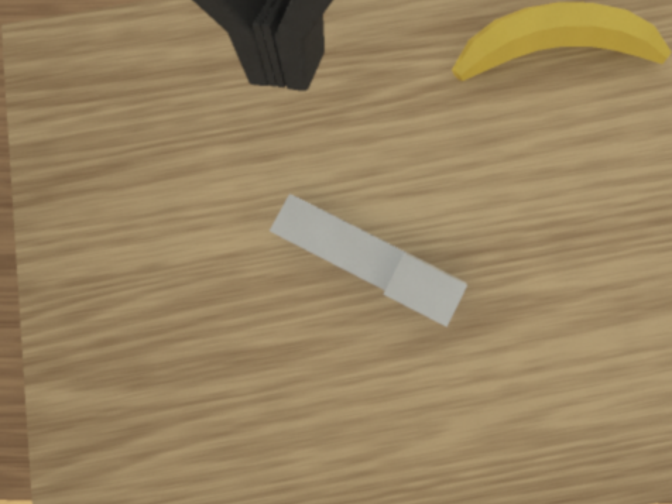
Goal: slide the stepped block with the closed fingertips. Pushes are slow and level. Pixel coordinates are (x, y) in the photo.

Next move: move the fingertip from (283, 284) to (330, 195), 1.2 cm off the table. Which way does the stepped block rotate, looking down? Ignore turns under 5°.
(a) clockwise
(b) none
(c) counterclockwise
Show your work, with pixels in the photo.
In the photo, it goes mostly up.
The center of mass is at (385, 265).
The push's line passes left of the center of mass.
Pushing up, left of the center of mass, turns it clockwise.
Answer: a
